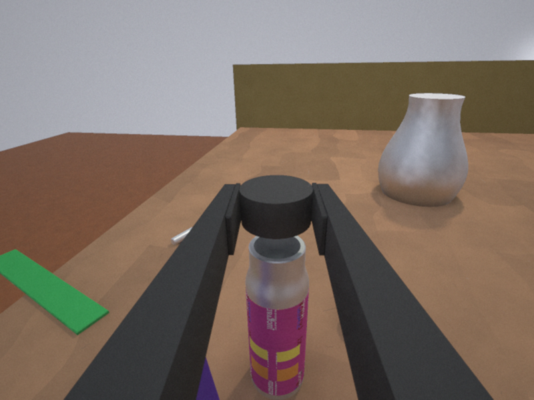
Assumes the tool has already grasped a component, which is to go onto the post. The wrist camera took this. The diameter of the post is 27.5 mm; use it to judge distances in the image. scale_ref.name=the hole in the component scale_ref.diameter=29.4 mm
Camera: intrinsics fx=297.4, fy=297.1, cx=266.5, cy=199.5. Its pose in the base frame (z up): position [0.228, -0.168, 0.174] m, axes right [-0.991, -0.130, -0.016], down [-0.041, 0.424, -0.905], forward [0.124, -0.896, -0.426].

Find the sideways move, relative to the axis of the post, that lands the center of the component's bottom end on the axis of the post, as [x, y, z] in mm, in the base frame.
[-0.6, 1.5, 0.0]

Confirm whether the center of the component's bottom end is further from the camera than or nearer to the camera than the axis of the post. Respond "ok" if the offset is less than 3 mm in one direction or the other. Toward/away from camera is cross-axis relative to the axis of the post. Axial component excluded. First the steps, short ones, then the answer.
Bottom at (276, 220), post at (277, 244)
Gap along the axis ≈ 12.5 mm
Pushed straight on, it lands at (276, 243)
Its miss has a component of 1.8 px further from the camera
Scale that way ≈ 1.16 px/mm
Offset = 1.8 / 1.16 = 1.6 mm
Final answer: ok

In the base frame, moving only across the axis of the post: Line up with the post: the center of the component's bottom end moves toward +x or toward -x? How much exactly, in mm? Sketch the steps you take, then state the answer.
Move to the right ≈ 0.5 mm, along [-0.99, -0.10, 0.00]
Move further from the camera ≈ -1.6 mm, along [0.10, -0.99, 0.00]
x: 0.5 × -0.99 + -1.6 × 0.1 = -0.7 mm
Final answer: -x, 0.7 mm

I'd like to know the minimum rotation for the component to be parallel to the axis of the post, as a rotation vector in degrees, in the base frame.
[0, 0, 0]
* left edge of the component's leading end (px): (241, 220)
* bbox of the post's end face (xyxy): [249, 230, 304, 261]
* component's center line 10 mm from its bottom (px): (276, 201)
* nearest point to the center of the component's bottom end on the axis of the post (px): (277, 222)
